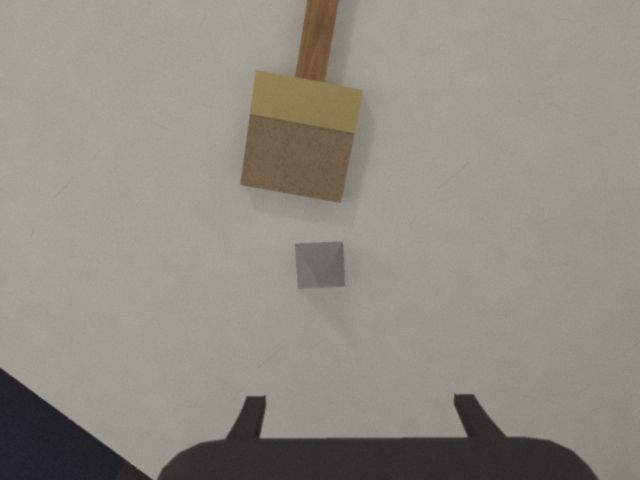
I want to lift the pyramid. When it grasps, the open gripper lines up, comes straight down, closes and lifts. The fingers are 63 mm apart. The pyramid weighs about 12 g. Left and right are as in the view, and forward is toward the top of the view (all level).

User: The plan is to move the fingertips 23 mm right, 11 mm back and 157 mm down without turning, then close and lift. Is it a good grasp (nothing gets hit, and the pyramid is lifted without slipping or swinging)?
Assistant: No.

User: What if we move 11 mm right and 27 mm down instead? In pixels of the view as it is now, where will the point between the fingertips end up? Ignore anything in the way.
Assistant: [382, 360]

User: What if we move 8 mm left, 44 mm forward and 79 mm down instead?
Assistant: [333, 218]

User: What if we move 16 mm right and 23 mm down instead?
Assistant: [398, 364]

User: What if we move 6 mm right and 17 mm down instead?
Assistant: [372, 372]
